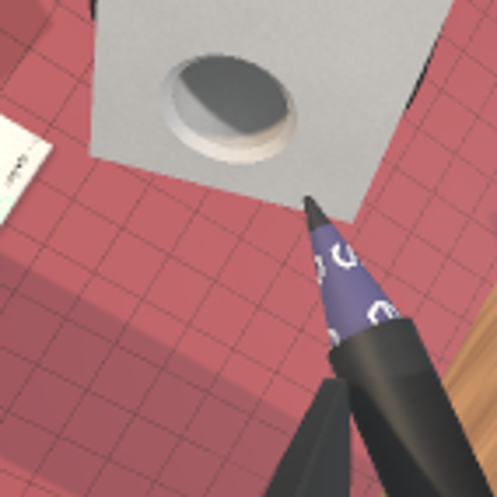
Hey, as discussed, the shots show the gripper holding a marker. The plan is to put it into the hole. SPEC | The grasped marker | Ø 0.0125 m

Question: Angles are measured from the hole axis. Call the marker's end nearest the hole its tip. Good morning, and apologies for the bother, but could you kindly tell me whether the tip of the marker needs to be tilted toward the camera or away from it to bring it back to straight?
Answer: Away
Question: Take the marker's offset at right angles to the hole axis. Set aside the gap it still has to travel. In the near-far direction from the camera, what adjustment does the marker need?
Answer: Move it nearer the camera.
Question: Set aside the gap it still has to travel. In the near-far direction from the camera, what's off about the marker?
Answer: It's too far from the camera.
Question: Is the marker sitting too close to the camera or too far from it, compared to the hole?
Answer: Too far
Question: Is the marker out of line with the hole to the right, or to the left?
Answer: right
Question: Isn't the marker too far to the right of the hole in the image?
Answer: Yes
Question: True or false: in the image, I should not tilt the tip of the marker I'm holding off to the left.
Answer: True
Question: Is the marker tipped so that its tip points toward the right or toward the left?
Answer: Its tip points toward the left.
